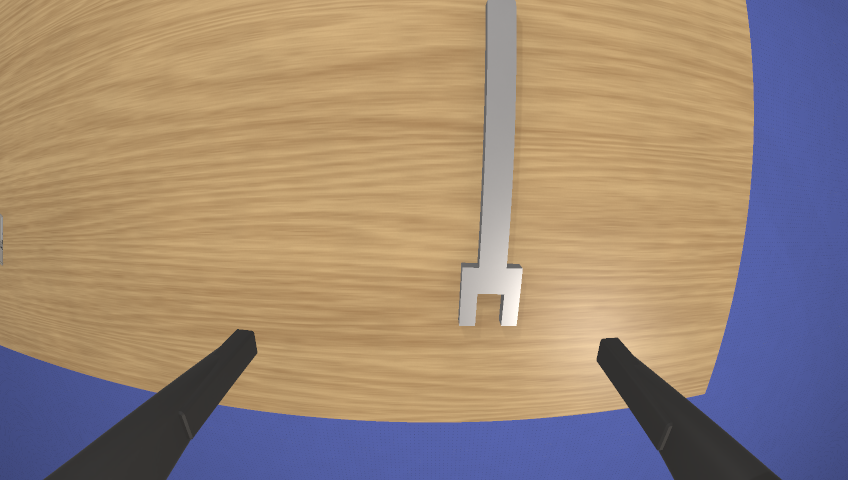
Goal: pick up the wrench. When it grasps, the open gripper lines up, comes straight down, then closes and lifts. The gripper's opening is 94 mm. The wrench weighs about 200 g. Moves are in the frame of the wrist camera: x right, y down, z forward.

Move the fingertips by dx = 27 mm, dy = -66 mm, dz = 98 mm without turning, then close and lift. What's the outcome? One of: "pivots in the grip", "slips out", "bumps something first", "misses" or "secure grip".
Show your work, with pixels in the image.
Open fingertips: (386, 165) and (566, 171)
Their height above the table: 5 mm
Way in: clear.
The fingers overlap it by 4 mm from their tips.
Width at the pads: 14 mm
Once gripped, the pads press on it head-on.
Weight: about 200 g
Center of mass: (497, 179), 6 mm horizontally from the middle of where it's gripped
The pads can hold that.
Answer: secure grip

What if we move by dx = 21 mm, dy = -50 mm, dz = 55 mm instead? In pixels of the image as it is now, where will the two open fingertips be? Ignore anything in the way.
(359, 185) and (588, 192)

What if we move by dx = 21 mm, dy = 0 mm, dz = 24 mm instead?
(345, 326) and (621, 327)
